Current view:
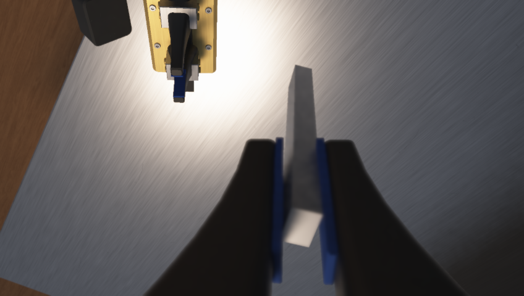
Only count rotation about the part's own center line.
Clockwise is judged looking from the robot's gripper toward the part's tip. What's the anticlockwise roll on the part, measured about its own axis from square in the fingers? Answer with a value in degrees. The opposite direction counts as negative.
-14

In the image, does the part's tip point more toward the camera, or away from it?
away

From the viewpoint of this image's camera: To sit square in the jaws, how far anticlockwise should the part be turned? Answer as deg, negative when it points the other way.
14

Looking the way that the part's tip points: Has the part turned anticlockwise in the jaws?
no
